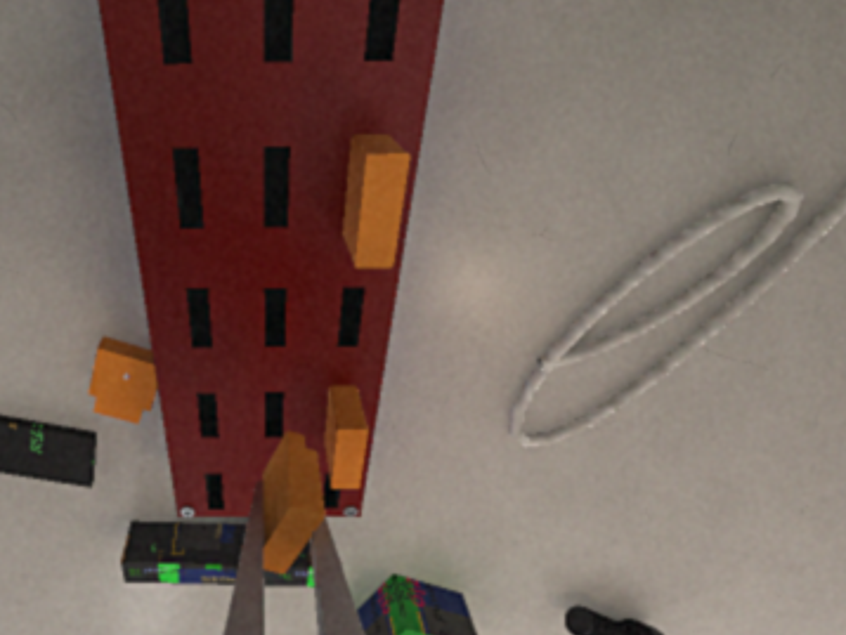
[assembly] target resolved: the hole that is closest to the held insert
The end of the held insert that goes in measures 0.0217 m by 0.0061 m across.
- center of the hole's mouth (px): x=274, y=415
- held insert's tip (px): x=282, y=453
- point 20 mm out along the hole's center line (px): x=275, y=449
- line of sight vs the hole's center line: 38 degrees
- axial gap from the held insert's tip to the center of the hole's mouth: 30 mm
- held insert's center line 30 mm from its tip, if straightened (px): x=286, y=522
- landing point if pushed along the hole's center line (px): x=280, y=401

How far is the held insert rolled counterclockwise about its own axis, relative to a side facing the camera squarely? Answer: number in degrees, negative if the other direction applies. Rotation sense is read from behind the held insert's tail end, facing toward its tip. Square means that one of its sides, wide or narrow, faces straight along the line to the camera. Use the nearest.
-26

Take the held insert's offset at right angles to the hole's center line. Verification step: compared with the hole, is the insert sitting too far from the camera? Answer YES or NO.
NO

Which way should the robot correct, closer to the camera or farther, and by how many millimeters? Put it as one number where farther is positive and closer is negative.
+7 mm

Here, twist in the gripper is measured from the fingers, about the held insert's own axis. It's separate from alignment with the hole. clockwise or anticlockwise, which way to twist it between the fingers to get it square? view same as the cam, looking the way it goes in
anticlockwise

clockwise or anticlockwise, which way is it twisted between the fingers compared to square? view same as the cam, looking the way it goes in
clockwise

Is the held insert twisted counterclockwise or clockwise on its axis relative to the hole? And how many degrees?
clockwise, 22 degrees

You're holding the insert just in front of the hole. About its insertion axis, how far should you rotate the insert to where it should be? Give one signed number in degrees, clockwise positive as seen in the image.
-22°

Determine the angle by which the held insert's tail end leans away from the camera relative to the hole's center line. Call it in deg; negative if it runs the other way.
0

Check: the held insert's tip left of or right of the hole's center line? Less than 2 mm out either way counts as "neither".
right
